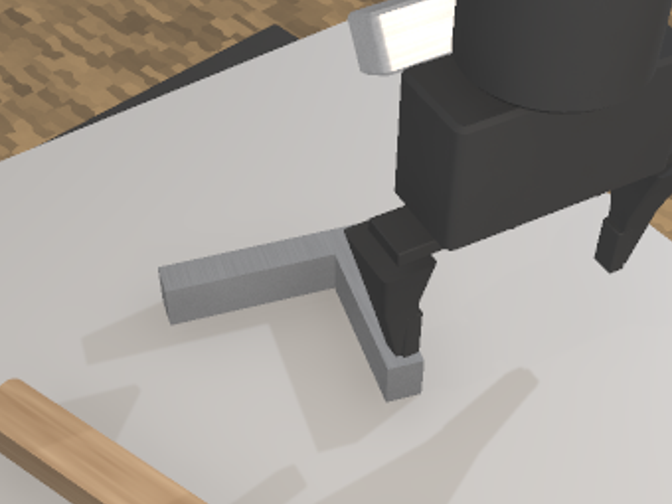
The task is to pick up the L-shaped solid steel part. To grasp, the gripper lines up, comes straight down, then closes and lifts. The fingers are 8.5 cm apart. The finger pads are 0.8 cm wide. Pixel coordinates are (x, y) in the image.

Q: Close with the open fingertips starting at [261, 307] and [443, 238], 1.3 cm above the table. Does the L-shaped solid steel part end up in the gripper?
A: Yes.
